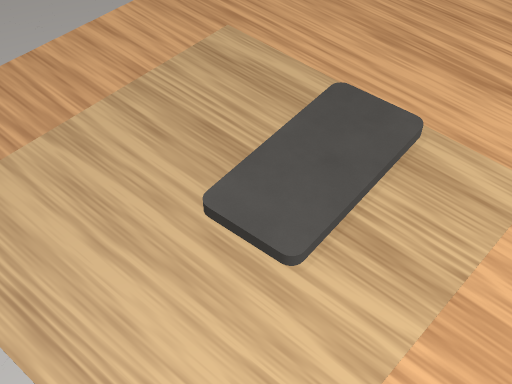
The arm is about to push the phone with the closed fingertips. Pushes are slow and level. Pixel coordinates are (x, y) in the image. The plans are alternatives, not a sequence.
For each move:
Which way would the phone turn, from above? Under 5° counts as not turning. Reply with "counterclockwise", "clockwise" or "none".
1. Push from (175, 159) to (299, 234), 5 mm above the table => counterclockwise
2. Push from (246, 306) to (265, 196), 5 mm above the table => clockwise
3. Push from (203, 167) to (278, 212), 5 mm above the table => counterclockwise
